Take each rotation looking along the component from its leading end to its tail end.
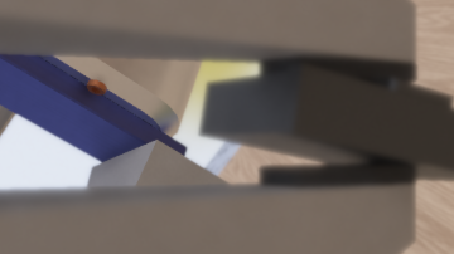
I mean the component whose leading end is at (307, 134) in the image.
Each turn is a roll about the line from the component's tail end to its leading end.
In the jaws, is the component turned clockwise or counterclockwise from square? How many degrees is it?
counterclockwise, 11°
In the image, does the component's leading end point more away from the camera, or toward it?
away
